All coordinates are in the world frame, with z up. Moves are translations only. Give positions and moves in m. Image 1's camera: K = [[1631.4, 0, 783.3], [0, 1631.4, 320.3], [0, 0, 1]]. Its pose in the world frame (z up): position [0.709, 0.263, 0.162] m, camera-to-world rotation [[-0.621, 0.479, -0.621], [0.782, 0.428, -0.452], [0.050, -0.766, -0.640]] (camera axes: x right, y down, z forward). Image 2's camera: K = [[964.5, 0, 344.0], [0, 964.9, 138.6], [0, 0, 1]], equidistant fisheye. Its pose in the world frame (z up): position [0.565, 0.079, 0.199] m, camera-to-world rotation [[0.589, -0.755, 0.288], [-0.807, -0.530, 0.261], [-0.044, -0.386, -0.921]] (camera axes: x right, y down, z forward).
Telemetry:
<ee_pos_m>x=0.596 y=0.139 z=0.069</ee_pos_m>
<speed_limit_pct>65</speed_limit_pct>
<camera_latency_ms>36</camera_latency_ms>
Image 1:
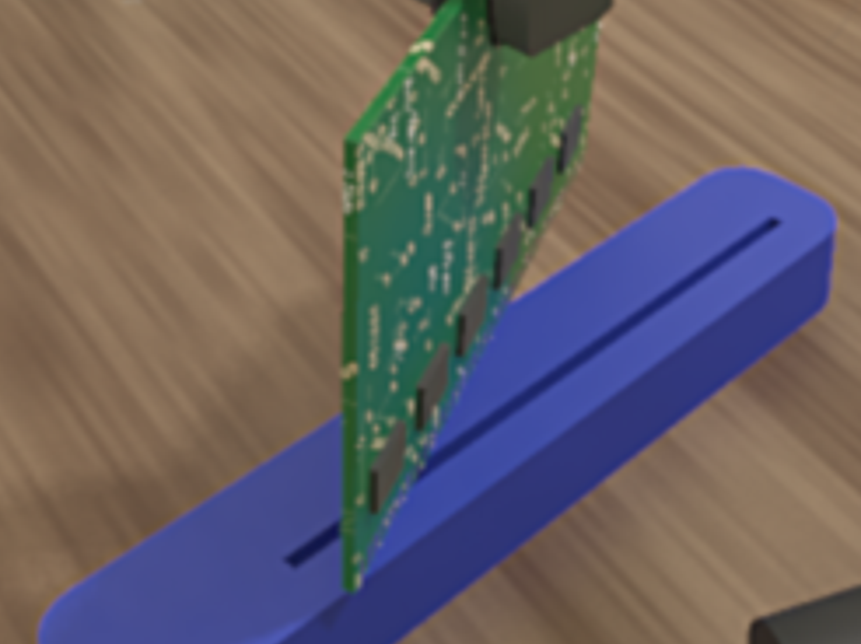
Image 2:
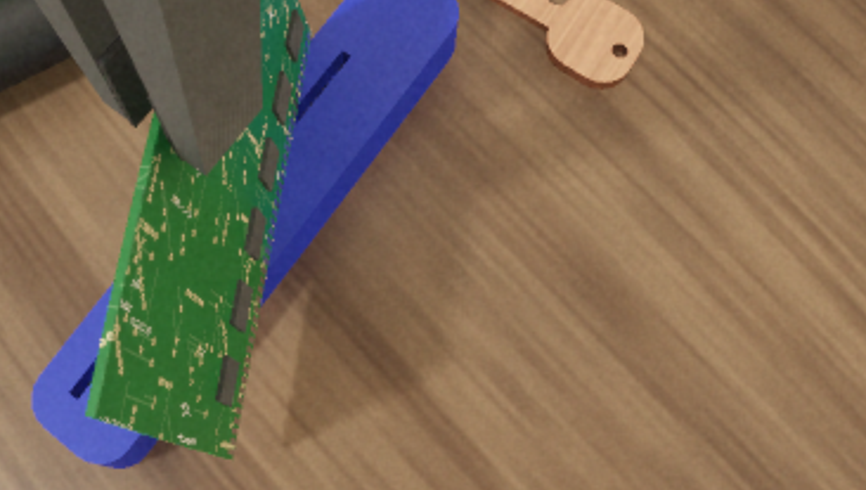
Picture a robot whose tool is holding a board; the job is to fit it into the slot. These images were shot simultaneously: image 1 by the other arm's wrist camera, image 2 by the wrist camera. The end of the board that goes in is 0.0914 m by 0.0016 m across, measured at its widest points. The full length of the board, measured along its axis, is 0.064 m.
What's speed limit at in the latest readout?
65%

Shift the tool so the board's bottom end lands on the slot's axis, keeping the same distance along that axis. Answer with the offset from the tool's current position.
x=-0.004 y=0.012 z=0.000

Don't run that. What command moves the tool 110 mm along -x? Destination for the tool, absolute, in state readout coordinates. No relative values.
x=0.486 y=0.139 z=0.069
